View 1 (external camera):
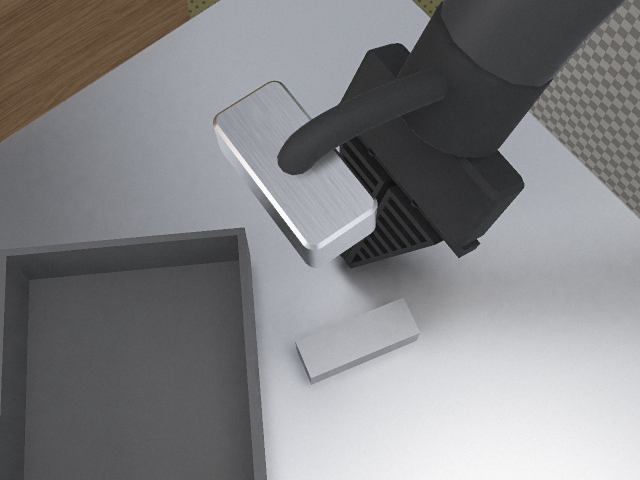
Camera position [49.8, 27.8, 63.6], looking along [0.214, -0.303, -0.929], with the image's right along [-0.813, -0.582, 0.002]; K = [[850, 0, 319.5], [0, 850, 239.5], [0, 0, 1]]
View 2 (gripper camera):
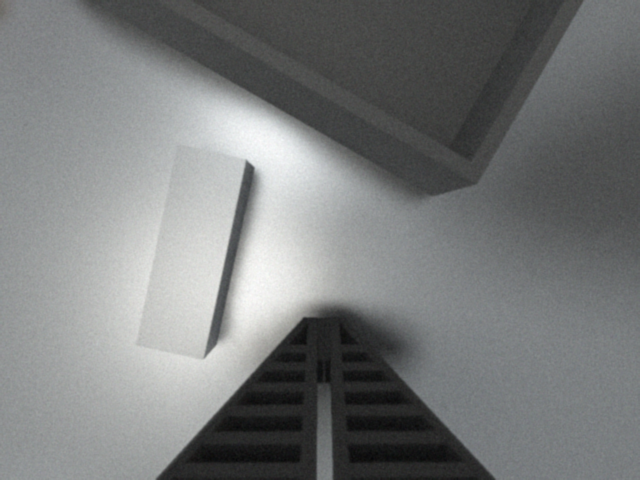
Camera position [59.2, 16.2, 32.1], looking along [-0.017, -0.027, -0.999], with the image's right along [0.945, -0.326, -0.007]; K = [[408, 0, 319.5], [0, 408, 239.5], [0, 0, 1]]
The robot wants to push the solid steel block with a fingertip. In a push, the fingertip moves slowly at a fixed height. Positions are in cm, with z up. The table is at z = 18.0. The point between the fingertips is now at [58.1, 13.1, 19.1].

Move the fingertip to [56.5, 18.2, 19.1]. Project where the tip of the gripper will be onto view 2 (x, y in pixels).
[222, 195]

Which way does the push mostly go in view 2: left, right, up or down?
up

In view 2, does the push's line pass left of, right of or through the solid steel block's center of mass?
Right of it

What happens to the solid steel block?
It slides, and turns counterclockwise by about 20° (seen from above).
